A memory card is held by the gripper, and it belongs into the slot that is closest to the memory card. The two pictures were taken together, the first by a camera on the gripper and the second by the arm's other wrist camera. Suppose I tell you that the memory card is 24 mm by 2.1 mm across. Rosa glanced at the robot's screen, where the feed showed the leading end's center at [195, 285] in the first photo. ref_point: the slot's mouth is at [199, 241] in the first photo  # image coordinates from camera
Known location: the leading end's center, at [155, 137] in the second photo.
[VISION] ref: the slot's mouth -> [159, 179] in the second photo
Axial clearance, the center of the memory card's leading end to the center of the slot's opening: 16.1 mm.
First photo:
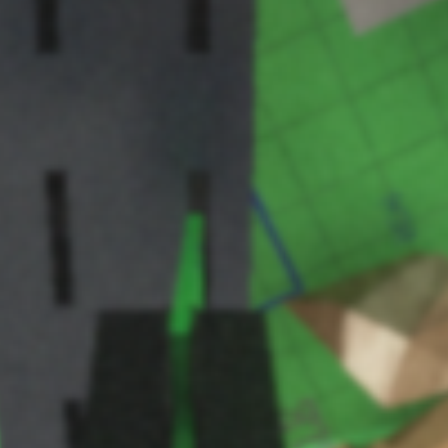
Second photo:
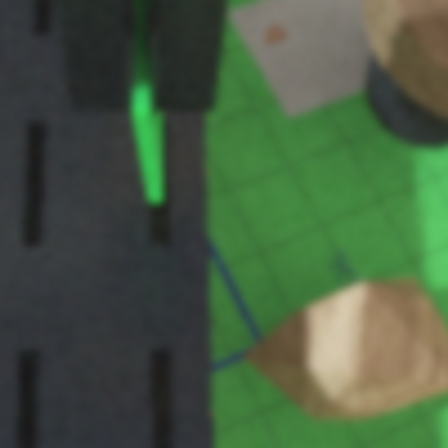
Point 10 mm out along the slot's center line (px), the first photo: [198, 270]
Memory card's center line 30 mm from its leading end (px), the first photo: [181, 401]
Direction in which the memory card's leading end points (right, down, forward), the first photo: [0.07, -0.40, 0.91]
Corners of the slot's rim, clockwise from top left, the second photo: [148, 118], [168, 118], [170, 243], [149, 243]
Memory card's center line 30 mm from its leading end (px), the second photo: [141, 46]
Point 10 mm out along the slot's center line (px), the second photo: [158, 155]
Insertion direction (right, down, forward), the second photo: [0.04, 0.33, 0.94]
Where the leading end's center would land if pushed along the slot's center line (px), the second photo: [157, 176]
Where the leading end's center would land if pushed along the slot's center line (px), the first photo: [197, 238]

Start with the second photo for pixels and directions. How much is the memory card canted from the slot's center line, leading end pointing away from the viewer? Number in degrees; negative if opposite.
0.1

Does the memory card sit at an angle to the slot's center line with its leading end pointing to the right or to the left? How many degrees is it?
Right, 2.4°

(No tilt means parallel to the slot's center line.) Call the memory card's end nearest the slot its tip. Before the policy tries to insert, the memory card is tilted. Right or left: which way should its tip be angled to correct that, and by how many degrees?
Left, 2.4 degrees
